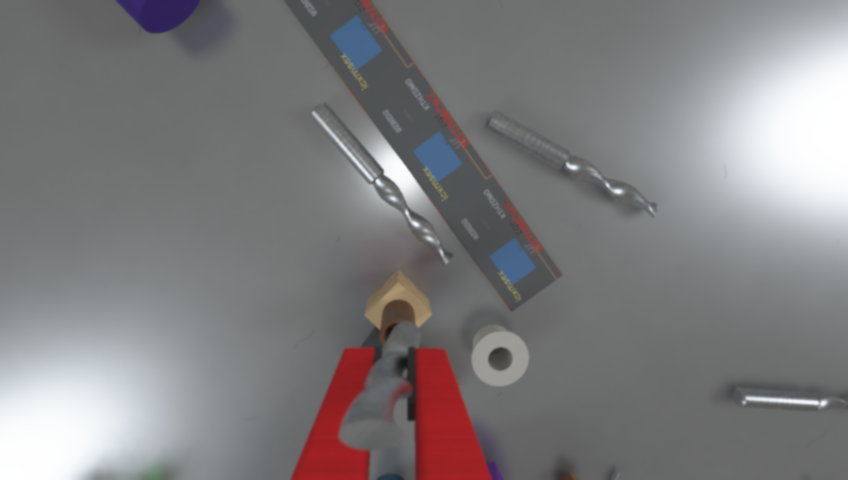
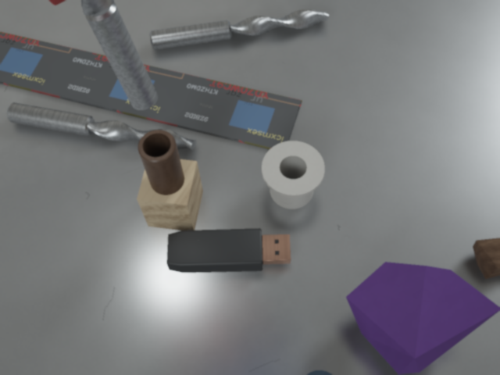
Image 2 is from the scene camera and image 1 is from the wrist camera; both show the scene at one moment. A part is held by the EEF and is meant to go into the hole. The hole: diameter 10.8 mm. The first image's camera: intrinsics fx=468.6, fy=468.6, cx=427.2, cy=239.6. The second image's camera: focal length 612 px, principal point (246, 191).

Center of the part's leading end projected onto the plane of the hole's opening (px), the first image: (405, 319)
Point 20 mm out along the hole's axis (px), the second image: (147, 114)
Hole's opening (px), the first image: (398, 336)
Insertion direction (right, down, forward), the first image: [-0.06, -0.14, 0.99]
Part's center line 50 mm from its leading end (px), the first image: (395, 367)
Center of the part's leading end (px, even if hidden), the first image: (406, 335)
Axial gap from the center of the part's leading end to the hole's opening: 18 mm
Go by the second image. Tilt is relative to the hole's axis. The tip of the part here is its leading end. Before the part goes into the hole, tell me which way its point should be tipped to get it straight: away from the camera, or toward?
Away
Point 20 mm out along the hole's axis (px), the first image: (397, 356)
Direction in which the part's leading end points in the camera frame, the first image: [0.01, 0.04, 1.00]
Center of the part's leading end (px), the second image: (145, 101)
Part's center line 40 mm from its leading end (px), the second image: (101, 13)
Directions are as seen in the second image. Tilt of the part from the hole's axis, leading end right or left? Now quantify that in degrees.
Right, 7°
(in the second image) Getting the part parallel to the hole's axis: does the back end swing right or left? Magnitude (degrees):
Right, 7°
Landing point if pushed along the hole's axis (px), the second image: (153, 129)
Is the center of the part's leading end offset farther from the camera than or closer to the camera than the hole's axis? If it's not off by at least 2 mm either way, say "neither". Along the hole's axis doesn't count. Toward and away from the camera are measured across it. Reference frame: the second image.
Farther
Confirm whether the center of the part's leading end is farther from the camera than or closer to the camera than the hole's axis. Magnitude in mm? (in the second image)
Farther, 7 mm
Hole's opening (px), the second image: (156, 145)
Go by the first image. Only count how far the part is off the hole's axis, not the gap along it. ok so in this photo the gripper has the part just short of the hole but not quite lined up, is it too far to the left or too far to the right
too far to the right
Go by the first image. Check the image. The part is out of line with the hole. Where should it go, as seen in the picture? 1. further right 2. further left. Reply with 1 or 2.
2
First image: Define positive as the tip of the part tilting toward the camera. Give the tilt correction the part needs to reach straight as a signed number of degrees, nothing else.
11
